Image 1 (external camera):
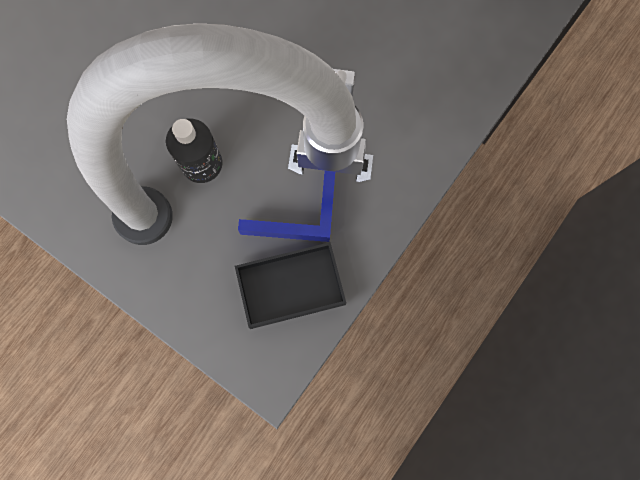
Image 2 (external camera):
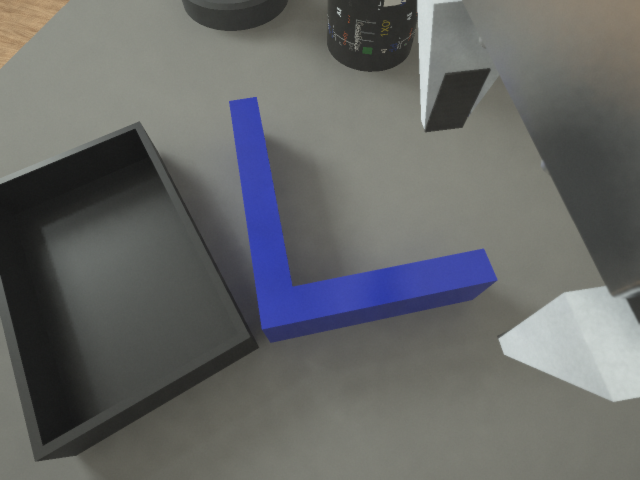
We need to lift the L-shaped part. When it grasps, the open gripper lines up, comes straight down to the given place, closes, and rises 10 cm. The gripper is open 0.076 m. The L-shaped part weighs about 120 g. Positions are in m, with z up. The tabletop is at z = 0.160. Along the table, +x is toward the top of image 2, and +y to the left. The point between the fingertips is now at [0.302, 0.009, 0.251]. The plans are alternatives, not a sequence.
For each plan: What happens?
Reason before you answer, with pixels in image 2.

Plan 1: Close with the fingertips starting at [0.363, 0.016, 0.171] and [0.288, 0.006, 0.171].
Open fingertips: [397, 193] and [430, 319]
Their height above the table: 0.011 m
Way in: clear.
The fingers overlap it by 0.022 m from their tips.
Width at the pads: 0.019 m
Once gripped, the pads press on it head-on.
Weight: about 120 g
Center of mass: [311, 242], 0.064 m horizontally from the middle of where it's gripped
The pads can hold that.
Answer: It's held firmly, and lifts cleanly.

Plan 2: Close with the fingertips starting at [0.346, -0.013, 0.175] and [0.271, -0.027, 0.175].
Open fingertips: [451, 214] and [504, 351]
Their height above the table: 0.015 m
Way in: clear.
The fingers overlap it by 0.017 m from their tips.
Width at the pads: 0.016 m
Once gripped, the pads press on it head-on.
Weight: about 120 g
Center of mass: [311, 242], 0.086 m horizontally from the middle of where it's gripped
The pads can hold that.
Answer: It's held firmly, and lifts cleanly.

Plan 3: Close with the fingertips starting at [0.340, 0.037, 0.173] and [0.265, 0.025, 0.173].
Open fingertips: [364, 225] and [397, 365]
Their height above the table: 0.013 m
Way in: clear.
The fingers overlap it by 0.019 m from their tips.
Width at the pads: 0.017 m
Once gripped, the pads press on it head-on.
Weight: about 120 g
Center of mass: [311, 242], 0.046 m horizontally from the middle of where it's gripped
The pads can hold that.
Answer: It's held firmly, and lifts cleanly.

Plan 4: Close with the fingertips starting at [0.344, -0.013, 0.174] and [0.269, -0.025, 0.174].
Open fingertips: [452, 219] and [500, 356]
Their height above the table: 0.014 m
Way in: clear.
The fingers overlap it by 0.019 m from their tips.
Width at the pads: 0.016 m
Once gripped, the pads press on it head-on.
Weight: about 120 g
Center of mass: [311, 242], 0.086 m horizontally from the middle of where it's gripped
The pads can hold that.
Answer: It's held firmly, and lifts cleanly.

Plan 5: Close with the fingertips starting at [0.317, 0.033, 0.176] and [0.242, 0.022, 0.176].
Open fingertips: [373, 261] and [409, 418]
Their height above the table: 0.016 m
Way in: clear.
The fingers overlap it by 0.017 m from their tips.
Width at the pads: 0.017 m
Once gripped, the pads press on it head-on.
Weight: about 120 g
Center of mass: [311, 242], 0.046 m horizontally from the middle of where it's gripped
The pads can hold that.
Answer: It's held firmly, and lifts cleanly.

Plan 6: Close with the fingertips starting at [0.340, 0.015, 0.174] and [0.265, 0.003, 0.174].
Open fingertips: [403, 225] and [442, 366]
Their height above the table: 0.014 m
Way in: clear.
The fingers overlap it by 0.019 m from their tips.
Width at the pads: 0.016 m
Once gripped, the pads press on it head-on.
Weight: about 120 g
Center of mass: [311, 242], 0.063 m horizontally from the middle of where it's gripped
The pads can hold that.
Answer: It's held firmly, and lifts cleanly.
